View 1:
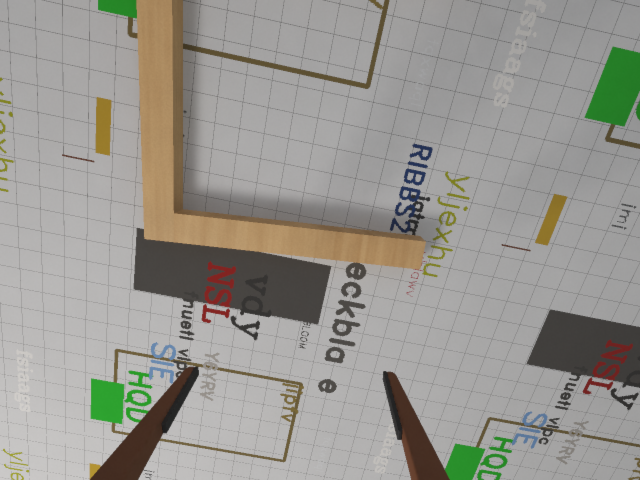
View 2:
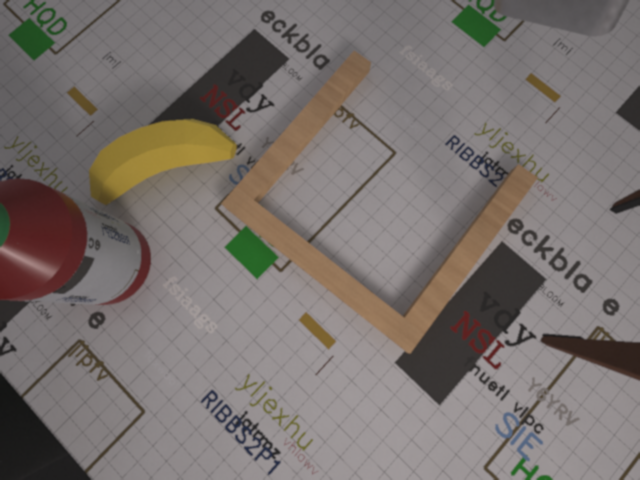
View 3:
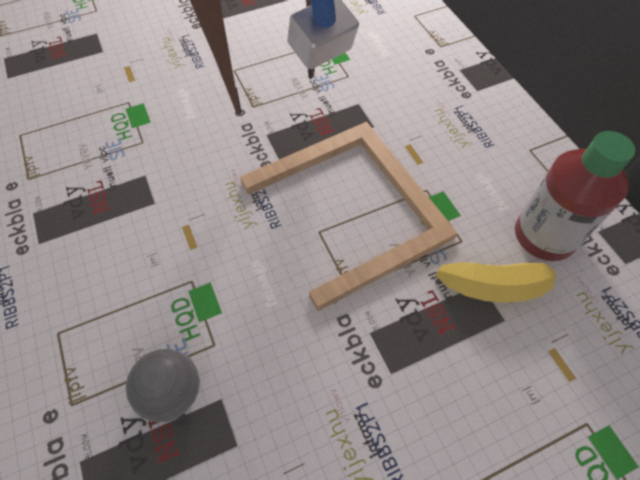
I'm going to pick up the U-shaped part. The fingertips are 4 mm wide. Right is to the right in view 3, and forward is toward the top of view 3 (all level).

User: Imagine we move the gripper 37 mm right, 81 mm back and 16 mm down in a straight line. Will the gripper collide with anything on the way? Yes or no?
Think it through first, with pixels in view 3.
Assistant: Path of the gripper's tip: [275, 94] to [314, 174]
Height above the table: 60 mm to 43 mm
Nothing is in the way.
Answer: No
